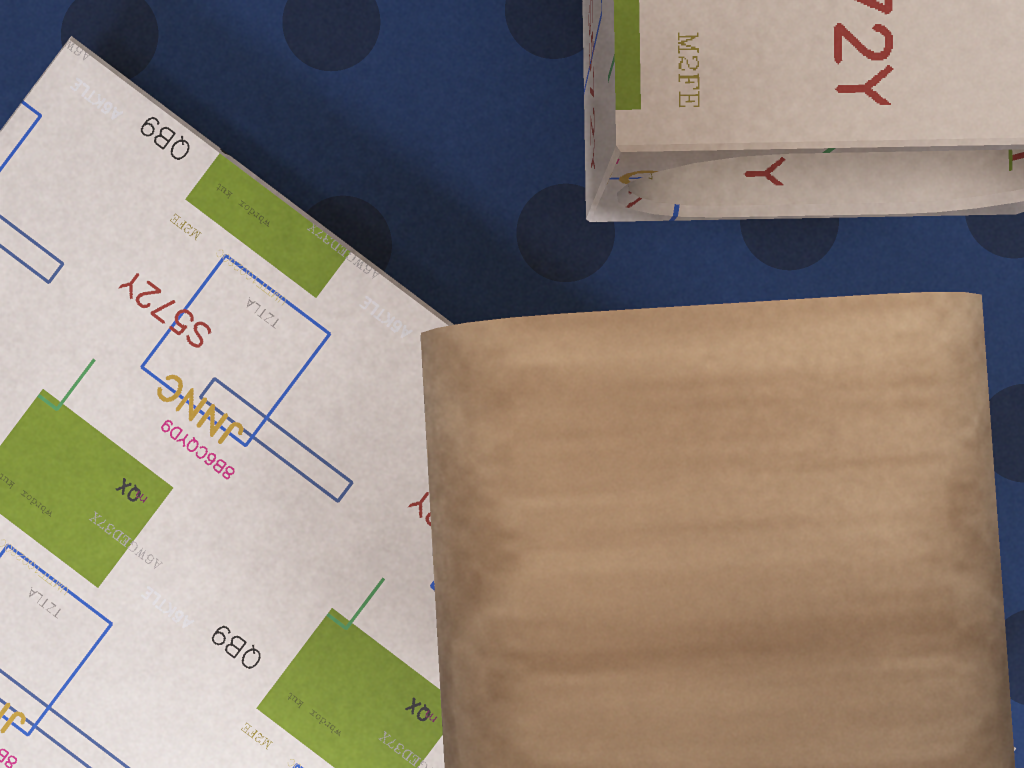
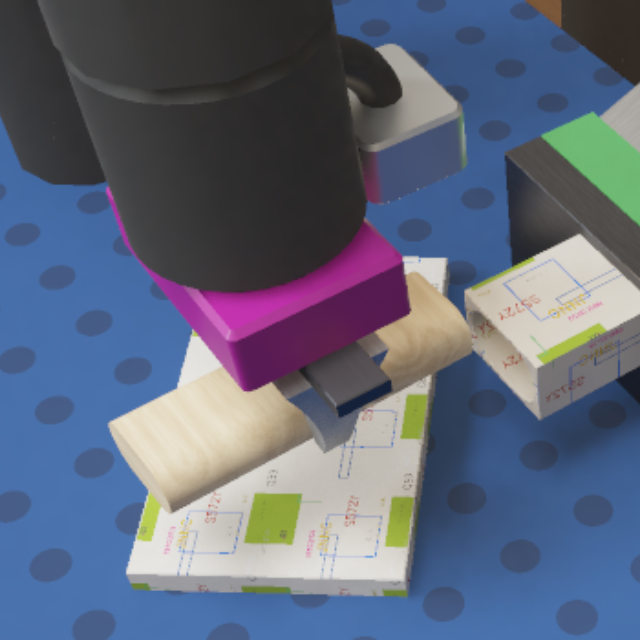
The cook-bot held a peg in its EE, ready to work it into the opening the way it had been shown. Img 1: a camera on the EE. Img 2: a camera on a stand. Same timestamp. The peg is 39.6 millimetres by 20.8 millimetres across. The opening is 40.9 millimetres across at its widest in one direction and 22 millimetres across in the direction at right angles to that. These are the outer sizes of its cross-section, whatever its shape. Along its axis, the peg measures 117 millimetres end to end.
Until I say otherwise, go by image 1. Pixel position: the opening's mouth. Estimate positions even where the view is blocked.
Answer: [853, 188]
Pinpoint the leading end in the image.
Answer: [689, 320]
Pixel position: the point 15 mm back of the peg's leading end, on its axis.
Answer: [702, 525]
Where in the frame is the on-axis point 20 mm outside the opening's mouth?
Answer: [856, 408]
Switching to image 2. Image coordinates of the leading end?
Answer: [440, 312]
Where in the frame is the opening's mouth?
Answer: [501, 355]
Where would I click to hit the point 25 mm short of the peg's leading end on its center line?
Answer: [381, 343]
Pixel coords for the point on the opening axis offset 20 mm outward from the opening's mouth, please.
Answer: [454, 380]
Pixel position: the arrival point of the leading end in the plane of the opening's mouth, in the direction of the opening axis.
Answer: [470, 297]
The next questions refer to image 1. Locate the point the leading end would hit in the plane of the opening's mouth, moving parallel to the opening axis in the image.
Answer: [686, 146]
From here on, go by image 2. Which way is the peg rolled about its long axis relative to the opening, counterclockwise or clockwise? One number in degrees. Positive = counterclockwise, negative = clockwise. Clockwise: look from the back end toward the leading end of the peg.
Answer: +1
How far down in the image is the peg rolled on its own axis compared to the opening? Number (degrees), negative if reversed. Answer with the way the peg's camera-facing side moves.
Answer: -1
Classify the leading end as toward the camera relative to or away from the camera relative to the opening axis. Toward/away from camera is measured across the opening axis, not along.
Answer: Away
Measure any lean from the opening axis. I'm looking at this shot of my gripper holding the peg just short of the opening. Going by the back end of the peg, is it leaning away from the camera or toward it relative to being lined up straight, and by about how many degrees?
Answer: Toward the camera, 3°
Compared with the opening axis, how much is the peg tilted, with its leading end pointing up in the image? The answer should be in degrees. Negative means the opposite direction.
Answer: +1
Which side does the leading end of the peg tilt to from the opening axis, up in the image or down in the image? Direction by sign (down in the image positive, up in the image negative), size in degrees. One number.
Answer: -1
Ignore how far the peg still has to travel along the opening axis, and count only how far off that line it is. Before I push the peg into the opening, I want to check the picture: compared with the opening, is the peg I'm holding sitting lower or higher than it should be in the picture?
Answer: higher
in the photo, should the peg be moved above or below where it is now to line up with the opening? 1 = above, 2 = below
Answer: 2
